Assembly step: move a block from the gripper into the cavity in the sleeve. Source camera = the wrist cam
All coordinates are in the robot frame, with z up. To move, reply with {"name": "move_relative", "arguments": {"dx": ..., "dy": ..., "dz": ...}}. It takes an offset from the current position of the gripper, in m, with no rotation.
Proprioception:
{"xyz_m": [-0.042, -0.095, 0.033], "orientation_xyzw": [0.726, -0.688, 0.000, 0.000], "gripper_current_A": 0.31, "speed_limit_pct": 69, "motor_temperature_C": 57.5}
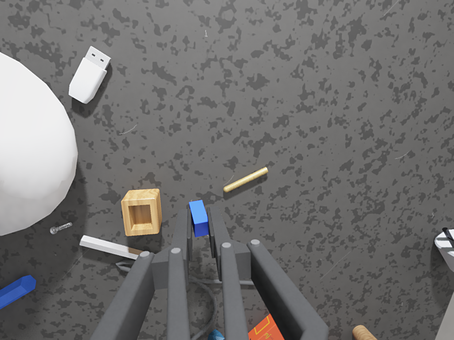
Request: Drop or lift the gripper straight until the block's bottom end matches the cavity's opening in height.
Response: {"name": "move_relative", "arguments": {"dx": 0.000, "dy": 0.000, "dz": -0.003}}
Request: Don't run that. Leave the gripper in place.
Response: {"name": "move_relative", "arguments": {"dx": 0.000, "dy": 0.000, "dz": 0.000}}
